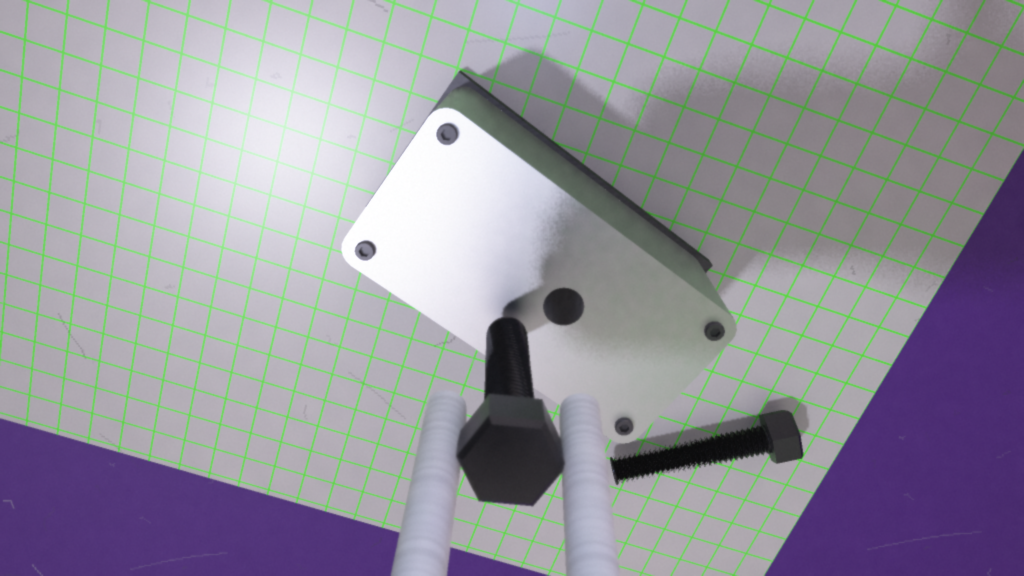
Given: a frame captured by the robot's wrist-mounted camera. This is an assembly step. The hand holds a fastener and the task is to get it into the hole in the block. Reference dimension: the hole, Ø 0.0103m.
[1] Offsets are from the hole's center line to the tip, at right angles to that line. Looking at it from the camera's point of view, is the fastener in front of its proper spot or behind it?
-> behind
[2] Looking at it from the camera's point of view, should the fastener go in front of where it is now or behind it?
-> front
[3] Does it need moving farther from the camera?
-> No.
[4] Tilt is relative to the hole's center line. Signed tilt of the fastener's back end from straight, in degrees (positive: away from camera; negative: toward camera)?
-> -6°
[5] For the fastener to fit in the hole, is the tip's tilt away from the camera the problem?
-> Yes
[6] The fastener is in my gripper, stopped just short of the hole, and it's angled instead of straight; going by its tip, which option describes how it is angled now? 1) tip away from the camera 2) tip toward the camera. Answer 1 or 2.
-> 1
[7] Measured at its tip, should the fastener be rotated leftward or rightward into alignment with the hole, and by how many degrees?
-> Rightward, 3°
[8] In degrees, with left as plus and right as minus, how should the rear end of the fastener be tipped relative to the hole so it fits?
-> +3°
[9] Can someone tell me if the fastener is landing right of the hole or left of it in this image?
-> It's landing left of it.
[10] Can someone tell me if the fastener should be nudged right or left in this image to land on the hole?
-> It should be nudged right.
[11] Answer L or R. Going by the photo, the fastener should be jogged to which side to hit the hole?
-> R
